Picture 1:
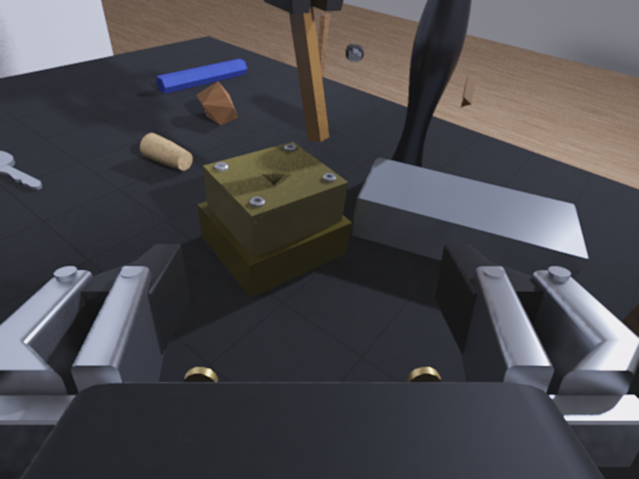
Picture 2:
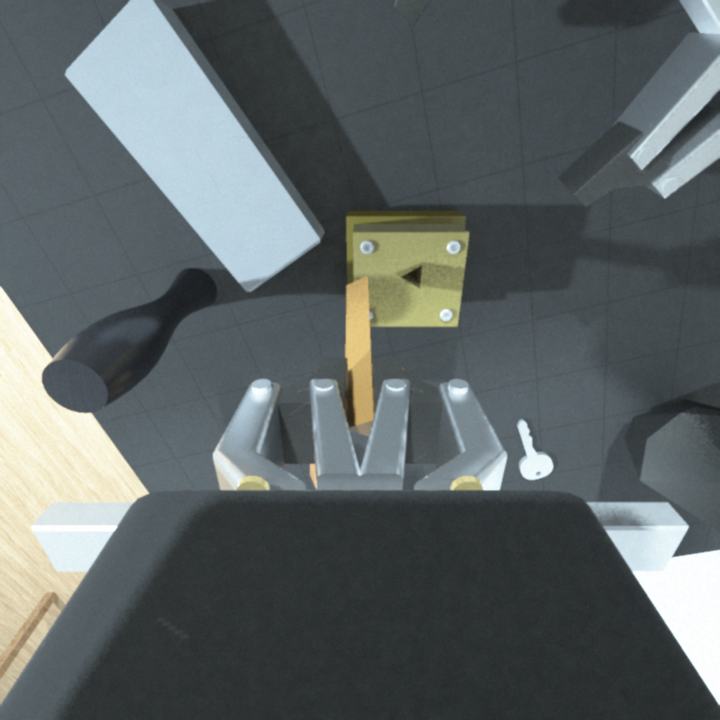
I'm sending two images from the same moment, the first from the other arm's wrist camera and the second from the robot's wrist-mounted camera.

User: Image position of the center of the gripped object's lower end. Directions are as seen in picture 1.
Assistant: (319, 139)
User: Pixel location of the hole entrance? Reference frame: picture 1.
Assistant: (273, 177)
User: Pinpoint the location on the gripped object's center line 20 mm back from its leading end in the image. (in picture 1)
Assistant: (312, 88)
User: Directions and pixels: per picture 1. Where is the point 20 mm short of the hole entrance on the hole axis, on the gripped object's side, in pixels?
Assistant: (274, 131)
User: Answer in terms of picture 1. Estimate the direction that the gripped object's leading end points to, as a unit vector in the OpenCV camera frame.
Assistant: [0.14, 0.90, 0.42]
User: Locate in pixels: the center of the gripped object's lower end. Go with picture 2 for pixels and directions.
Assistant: (360, 285)
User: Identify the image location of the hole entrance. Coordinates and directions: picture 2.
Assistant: (414, 277)
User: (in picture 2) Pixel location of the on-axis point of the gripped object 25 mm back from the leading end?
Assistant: (361, 331)
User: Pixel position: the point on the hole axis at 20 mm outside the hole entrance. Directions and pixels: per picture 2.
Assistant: (420, 292)
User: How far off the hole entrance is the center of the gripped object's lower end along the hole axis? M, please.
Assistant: 0.0116 m
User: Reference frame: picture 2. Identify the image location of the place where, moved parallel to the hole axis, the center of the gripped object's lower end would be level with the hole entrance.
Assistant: (360, 276)
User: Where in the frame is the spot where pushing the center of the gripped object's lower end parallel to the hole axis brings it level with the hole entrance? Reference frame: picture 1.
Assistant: (316, 164)
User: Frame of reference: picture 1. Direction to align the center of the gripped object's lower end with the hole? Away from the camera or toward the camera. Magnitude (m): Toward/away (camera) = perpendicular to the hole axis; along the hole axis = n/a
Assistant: 0.0130 m toward
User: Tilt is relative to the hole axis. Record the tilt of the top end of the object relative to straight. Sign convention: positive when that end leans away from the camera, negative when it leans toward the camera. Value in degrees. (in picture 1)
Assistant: 17°
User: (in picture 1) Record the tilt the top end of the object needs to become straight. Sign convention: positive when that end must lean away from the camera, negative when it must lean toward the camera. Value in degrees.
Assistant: -17°
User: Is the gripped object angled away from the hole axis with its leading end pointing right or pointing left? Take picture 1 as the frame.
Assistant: right
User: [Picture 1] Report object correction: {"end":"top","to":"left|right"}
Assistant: {"end":"top","to":"right"}
